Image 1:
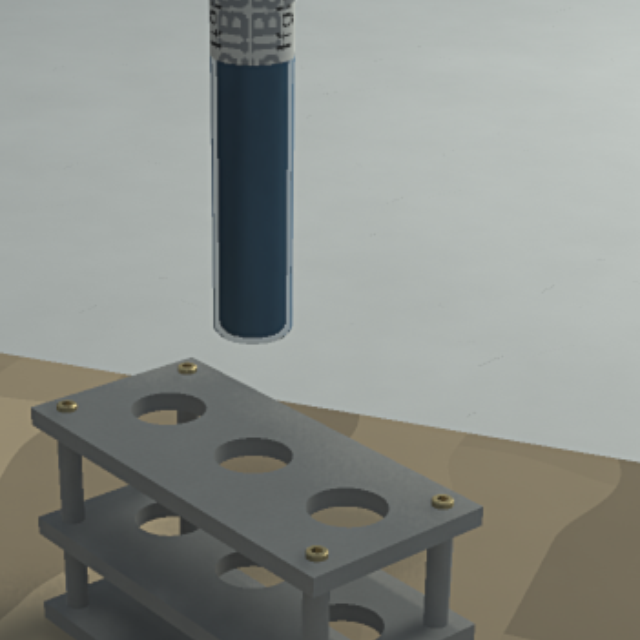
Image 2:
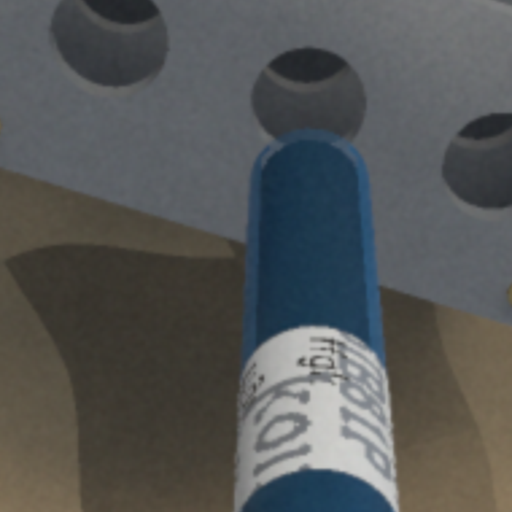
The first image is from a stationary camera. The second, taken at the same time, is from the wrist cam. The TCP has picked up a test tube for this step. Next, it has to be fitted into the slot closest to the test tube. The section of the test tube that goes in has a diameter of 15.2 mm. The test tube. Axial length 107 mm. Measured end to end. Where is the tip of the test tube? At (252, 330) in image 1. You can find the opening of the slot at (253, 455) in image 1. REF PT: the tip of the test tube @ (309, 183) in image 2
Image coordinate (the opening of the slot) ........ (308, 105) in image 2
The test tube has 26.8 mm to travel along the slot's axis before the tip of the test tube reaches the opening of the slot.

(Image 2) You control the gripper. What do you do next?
It's lined up and straight, so slide it straight in.
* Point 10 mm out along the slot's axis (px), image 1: (253, 409)
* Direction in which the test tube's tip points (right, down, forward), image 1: [-0.01, 0.88, 0.48]
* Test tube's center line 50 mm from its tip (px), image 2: (313, 379)
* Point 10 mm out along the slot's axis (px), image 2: (308, 133)
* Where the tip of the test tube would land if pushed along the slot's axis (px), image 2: (307, 105)
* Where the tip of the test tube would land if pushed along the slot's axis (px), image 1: (252, 455)
